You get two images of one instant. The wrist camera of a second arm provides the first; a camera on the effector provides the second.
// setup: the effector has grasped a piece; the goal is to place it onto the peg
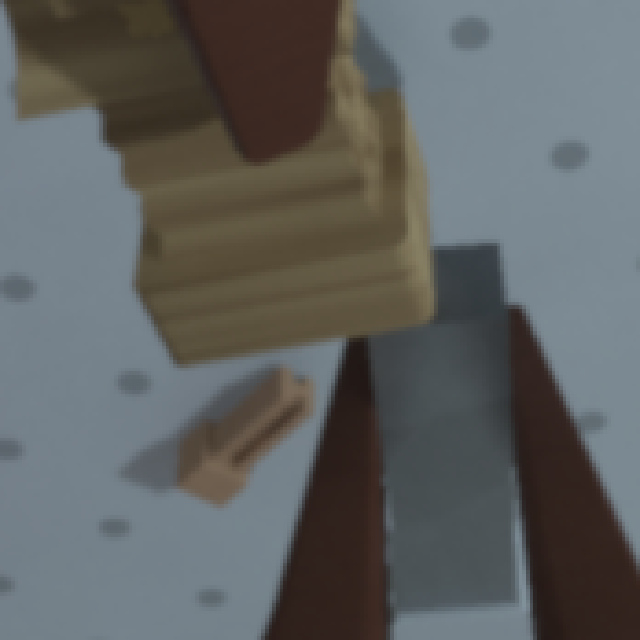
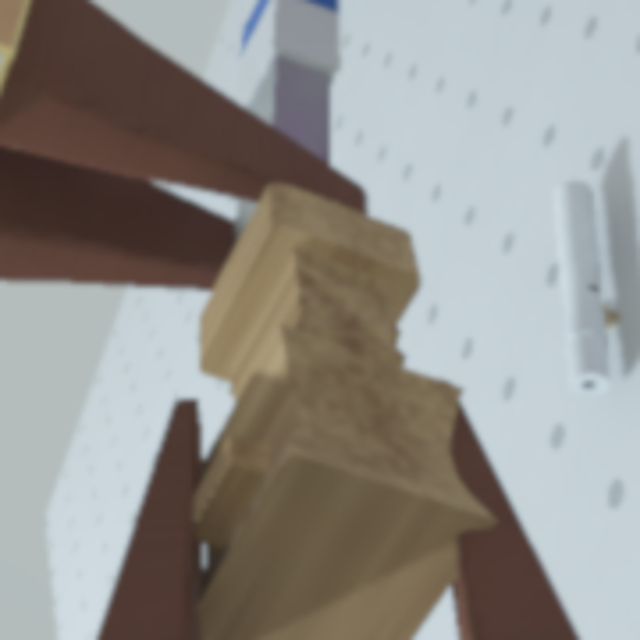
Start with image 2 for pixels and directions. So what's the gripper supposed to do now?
Swing the piece's tail end 4 degrees left and 9 degrees away from the camera, pivoting on its leading end. Move the piece 3 mm left and 10 mm away from the camera. Then push it straight on.
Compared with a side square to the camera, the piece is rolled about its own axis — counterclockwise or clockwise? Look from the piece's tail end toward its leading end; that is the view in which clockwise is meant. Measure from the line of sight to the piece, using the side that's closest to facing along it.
clockwise
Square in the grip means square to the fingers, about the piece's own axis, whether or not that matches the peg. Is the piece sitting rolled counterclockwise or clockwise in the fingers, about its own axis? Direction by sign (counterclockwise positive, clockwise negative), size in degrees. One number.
-29
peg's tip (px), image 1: [434, 284]
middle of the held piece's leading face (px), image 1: [305, 262]
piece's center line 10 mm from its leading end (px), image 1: [271, 179]
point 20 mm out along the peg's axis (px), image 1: [421, 112]
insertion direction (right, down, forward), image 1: [0.05, 0.78, 0.63]
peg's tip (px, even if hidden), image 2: [276, 308]
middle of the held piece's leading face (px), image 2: [304, 277]
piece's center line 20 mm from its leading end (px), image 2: [315, 387]
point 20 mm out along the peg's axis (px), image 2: [270, 434]
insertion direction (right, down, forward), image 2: [0.03, -0.60, 0.80]
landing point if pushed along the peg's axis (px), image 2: [304, 247]
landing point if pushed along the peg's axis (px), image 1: [312, 303]
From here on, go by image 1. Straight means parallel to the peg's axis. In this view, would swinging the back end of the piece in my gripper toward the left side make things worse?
Yes
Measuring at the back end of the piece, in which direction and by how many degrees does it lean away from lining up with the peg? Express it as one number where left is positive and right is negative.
+10°
